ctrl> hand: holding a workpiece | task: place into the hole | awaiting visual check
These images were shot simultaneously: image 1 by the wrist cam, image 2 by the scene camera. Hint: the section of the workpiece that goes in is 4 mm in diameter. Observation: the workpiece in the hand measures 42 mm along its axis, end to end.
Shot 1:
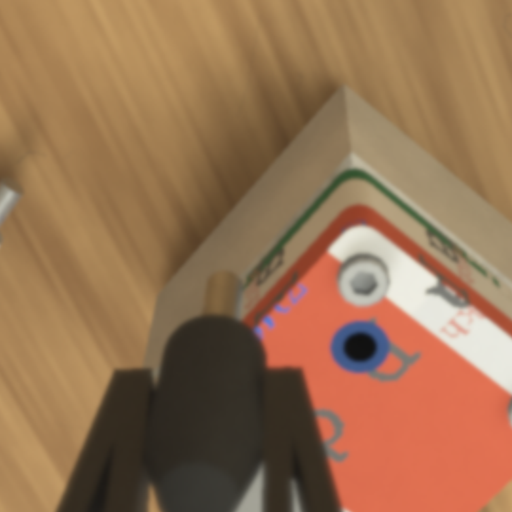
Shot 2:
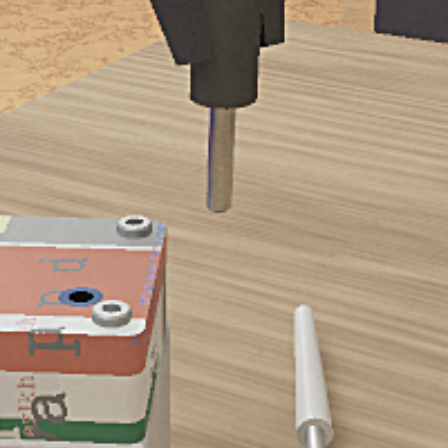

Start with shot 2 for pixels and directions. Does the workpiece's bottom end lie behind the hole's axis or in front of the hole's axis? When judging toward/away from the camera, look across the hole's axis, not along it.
in front
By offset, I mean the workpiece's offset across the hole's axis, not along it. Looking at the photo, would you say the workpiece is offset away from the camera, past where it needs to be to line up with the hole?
No
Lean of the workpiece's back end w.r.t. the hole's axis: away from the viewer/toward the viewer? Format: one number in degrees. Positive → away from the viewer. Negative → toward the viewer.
-1
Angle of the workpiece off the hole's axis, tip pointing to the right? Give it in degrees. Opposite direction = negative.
-1
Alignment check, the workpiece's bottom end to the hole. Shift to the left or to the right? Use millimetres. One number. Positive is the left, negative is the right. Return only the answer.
22
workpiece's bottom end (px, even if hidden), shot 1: (224, 285)
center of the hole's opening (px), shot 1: (360, 347)
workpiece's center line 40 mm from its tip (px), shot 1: (199, 485)
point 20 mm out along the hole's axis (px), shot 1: (368, 430)
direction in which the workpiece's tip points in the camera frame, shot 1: [-0.01, -0.43, 0.90]
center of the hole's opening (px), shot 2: (80, 297)
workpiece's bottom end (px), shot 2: (218, 209)
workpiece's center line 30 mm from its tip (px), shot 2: (226, 17)
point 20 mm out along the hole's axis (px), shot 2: (77, 182)
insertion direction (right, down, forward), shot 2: [0.02, 0.87, 0.49]
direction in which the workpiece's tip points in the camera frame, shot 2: [0.00, 0.86, 0.51]
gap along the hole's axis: 17 mm
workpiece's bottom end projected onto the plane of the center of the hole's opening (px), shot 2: (217, 309)
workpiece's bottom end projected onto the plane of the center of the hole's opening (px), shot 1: (231, 223)
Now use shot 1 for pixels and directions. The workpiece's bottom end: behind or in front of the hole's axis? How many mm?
in front, 17 mm
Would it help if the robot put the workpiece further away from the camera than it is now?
Yes
